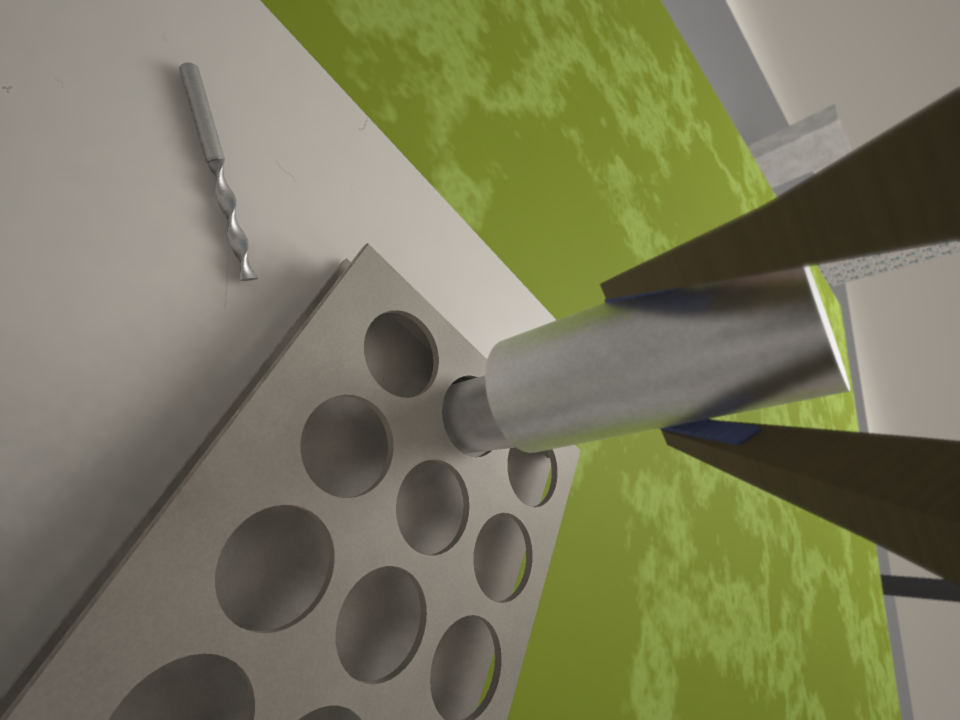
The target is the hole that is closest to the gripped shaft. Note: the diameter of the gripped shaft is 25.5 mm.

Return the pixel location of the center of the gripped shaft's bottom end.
(522, 394)

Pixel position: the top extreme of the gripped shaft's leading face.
(507, 339)

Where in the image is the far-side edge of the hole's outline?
(392, 436)

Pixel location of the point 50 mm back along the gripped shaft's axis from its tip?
(775, 323)

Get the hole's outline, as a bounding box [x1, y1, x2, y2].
[300, 394, 393, 497]

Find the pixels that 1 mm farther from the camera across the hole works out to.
3.2

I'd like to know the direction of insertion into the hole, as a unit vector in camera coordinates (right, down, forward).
[-0.68, 0.21, 0.70]

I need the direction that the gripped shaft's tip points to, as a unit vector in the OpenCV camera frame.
[-0.76, 0.27, 0.59]

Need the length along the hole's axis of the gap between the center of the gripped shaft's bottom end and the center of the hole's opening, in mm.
57.5 mm

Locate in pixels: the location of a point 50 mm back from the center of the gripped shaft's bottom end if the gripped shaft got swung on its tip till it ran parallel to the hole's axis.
(770, 339)

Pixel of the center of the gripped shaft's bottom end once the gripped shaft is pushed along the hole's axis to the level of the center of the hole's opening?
(381, 425)

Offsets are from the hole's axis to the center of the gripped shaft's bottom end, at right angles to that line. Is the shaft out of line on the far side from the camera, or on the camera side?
On the far side from the camera, 11.2 mm.

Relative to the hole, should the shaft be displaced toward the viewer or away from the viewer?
Toward the viewer

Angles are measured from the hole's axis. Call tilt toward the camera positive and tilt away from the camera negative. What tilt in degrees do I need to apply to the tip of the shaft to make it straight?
-8°

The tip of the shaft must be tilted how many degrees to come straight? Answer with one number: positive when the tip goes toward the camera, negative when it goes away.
-8°

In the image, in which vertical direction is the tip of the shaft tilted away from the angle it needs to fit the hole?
Down
